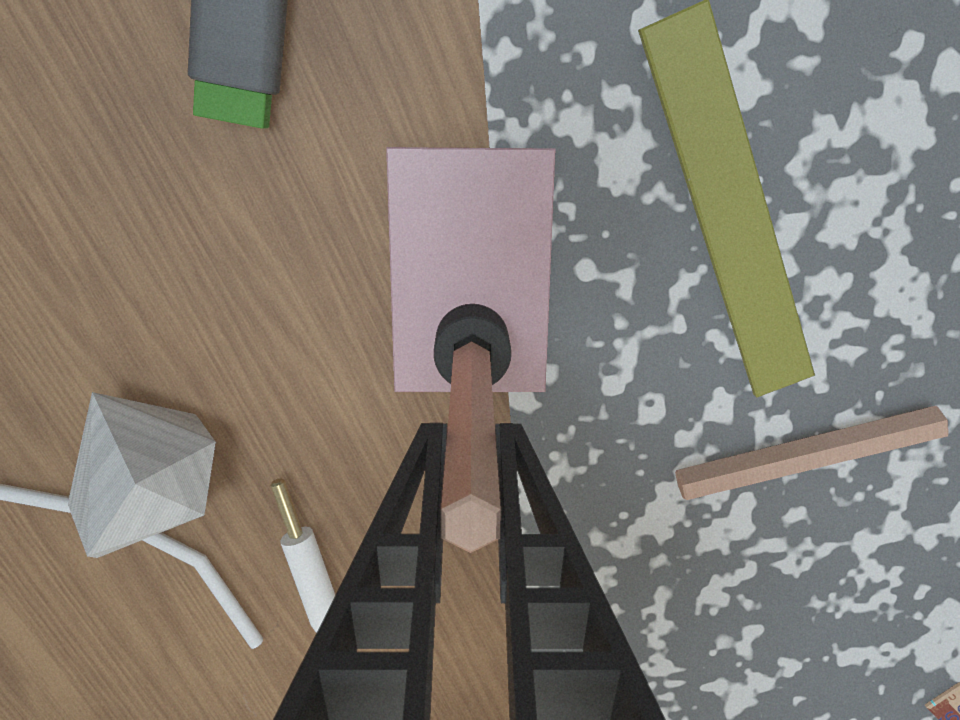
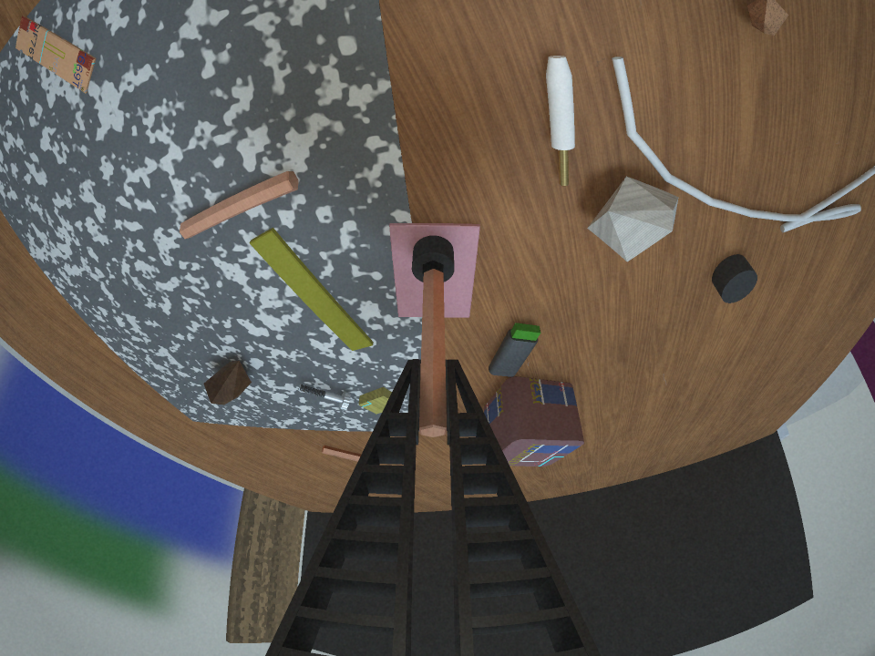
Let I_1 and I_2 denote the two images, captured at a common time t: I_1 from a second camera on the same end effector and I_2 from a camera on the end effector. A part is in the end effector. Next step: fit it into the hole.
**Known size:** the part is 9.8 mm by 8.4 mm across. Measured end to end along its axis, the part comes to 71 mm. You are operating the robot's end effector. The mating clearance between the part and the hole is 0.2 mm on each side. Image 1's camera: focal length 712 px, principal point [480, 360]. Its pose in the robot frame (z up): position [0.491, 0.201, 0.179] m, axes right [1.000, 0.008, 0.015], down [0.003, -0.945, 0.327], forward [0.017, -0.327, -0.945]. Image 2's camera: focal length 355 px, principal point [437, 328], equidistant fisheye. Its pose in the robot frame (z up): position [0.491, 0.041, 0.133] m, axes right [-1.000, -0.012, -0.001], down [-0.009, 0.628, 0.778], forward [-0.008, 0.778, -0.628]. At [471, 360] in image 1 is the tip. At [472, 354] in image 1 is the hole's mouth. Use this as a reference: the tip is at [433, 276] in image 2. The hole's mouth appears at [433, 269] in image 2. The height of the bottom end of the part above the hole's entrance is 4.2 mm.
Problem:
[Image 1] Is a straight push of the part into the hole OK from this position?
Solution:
Yes. It's lined up and straight, so slide it straight in.
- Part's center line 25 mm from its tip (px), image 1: [471, 400]
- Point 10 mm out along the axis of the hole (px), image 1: [472, 368]
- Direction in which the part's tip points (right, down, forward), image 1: [-0.01, -0.33, 0.94]
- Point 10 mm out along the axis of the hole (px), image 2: [432, 285]
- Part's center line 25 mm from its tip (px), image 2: [433, 319]
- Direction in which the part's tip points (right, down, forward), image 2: [0.00, -0.77, 0.63]
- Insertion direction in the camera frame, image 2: [0.00, -0.78, 0.63]
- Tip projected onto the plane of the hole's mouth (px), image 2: [433, 269]
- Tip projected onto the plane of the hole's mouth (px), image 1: [471, 354]

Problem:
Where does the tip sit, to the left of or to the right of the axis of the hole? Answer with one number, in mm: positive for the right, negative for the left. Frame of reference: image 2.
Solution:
0.2
